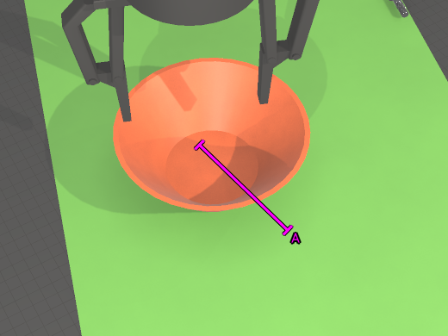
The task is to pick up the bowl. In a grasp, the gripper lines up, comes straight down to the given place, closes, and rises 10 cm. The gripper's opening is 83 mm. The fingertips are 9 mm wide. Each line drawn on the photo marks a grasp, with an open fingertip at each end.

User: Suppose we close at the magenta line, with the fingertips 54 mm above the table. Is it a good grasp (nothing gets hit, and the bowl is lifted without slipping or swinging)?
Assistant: No
